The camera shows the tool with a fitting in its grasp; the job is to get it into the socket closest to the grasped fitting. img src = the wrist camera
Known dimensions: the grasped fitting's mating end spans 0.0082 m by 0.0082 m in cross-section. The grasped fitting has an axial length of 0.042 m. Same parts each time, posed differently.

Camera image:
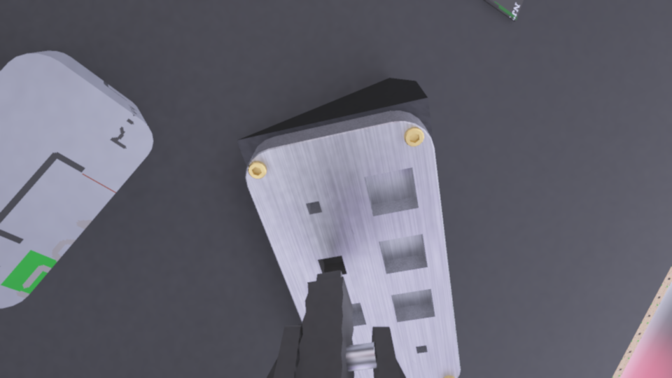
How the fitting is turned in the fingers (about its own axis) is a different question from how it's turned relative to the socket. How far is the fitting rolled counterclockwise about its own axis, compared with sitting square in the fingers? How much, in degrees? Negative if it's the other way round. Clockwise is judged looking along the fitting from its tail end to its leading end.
14

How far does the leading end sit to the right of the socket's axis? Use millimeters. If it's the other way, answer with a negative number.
0

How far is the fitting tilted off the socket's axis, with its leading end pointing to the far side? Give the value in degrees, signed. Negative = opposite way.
0

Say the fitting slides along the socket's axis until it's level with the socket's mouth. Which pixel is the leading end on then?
[332, 266]

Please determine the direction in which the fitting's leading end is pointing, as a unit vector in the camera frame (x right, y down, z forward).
[0.03, -0.49, 0.87]

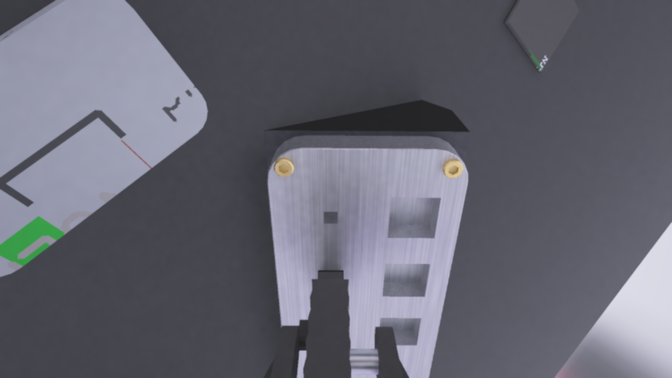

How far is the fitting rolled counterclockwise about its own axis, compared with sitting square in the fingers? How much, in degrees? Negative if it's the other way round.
0

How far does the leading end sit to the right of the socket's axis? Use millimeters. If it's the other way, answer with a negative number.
0

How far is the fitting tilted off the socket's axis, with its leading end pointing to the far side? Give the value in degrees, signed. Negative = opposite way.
0

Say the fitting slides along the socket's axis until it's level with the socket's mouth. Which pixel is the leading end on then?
[330, 280]

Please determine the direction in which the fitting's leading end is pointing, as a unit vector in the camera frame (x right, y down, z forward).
[0.01, -0.49, 0.87]

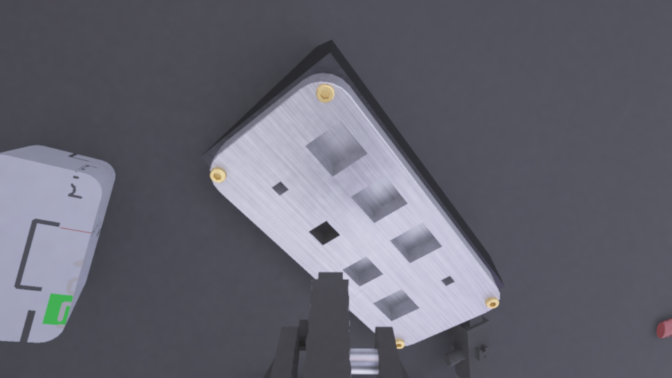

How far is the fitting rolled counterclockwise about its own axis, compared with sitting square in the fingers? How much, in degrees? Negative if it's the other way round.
0

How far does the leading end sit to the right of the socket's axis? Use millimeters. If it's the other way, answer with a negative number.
3

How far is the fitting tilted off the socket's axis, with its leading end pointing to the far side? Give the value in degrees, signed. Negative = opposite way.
3

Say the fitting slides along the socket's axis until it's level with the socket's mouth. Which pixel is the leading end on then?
[332, 239]

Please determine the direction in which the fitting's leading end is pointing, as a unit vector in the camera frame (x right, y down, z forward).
[0.01, -0.49, 0.87]

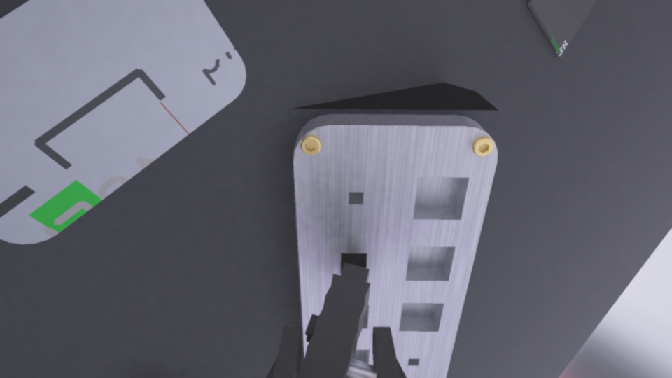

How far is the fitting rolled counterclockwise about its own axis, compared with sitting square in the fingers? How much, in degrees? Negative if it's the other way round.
0

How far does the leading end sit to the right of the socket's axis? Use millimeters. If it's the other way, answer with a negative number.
1

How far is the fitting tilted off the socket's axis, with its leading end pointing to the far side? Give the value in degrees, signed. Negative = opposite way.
-14

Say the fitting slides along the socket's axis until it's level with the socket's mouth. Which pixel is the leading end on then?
[356, 266]

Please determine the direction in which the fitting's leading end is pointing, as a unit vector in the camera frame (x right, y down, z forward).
[0.29, -0.67, 0.69]

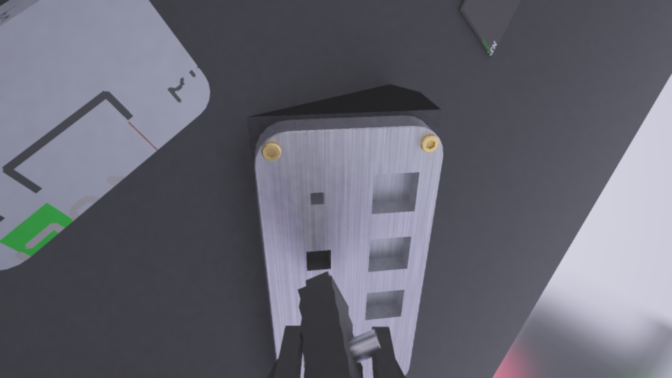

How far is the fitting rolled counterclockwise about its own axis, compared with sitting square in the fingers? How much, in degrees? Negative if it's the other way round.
23

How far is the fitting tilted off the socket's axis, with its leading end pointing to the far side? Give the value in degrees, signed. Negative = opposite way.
3

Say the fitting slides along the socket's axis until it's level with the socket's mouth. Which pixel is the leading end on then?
[319, 269]

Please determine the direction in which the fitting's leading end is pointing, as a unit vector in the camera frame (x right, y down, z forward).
[-0.14, -0.44, 0.89]

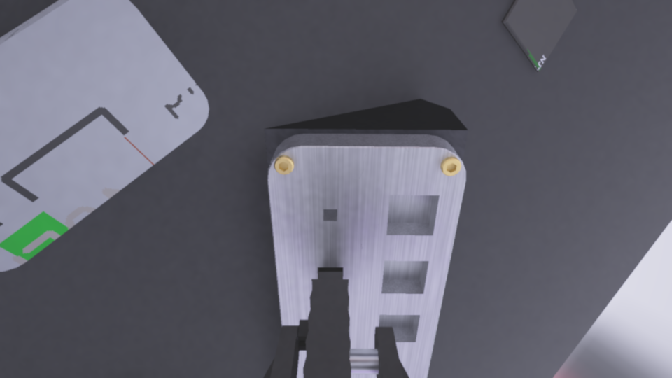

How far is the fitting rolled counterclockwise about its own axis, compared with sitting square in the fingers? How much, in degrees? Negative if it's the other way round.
0

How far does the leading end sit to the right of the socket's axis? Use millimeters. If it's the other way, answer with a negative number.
0

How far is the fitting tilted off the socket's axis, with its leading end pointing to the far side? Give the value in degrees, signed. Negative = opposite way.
0

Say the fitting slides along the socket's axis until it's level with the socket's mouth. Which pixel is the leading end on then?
[330, 277]

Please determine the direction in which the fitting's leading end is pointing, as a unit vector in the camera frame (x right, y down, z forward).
[0.01, -0.49, 0.87]
